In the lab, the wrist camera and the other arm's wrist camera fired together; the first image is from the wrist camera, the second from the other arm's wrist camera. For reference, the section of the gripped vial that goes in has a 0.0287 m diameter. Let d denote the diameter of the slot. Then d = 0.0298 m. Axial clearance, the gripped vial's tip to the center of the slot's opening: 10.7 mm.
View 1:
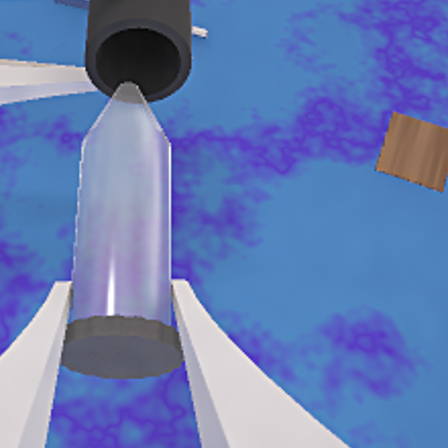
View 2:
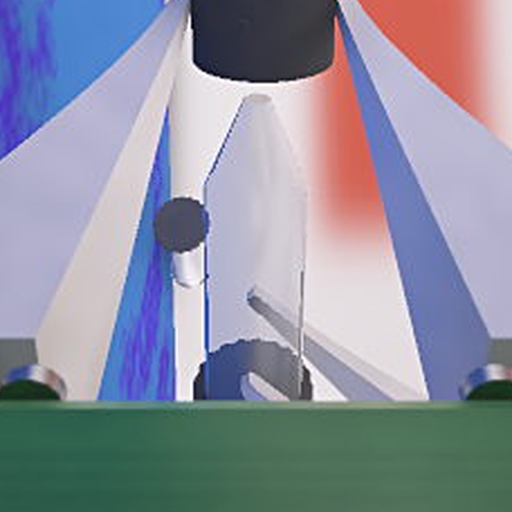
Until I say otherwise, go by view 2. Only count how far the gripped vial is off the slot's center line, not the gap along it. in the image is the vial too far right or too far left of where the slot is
too far left
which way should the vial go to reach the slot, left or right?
right
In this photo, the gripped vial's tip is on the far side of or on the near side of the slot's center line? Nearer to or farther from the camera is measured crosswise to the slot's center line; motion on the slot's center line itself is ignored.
Near side
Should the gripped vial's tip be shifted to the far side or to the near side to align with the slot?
Far side
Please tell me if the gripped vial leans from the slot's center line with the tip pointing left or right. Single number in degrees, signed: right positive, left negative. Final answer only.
1
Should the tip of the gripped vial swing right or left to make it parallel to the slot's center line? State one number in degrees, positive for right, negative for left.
-1
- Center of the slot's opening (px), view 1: (137, 64)
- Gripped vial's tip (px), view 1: (128, 90)
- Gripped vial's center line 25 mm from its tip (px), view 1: (126, 148)
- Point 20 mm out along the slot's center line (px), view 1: (136, 108)
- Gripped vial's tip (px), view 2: (257, 98)
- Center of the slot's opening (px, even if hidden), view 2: (263, 56)
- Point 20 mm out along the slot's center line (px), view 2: (263, 126)
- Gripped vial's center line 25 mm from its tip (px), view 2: (256, 183)
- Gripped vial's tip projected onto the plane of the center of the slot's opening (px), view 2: (257, 60)
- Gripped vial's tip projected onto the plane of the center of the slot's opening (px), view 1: (129, 67)
